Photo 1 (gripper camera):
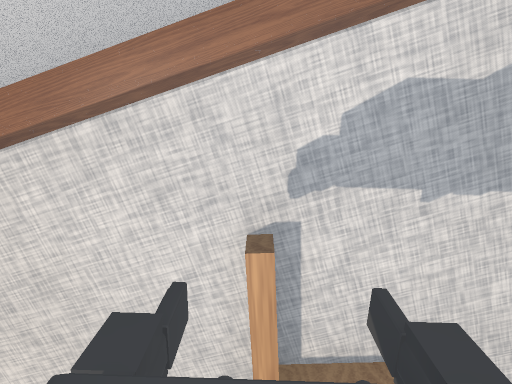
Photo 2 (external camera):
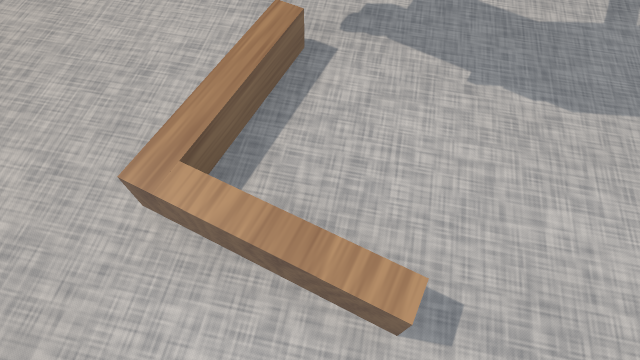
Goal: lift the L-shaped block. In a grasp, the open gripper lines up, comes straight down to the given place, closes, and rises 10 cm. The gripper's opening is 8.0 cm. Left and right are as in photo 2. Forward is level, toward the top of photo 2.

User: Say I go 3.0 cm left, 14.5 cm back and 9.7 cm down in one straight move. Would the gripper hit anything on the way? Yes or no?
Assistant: Yes
